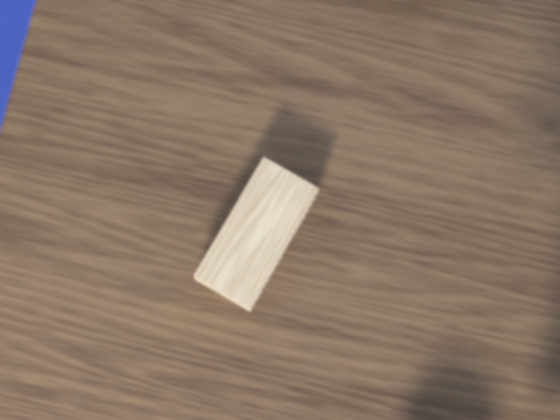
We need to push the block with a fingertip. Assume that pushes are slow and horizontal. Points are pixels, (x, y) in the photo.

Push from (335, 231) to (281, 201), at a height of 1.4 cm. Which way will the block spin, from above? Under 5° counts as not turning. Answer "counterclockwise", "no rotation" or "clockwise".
counterclockwise
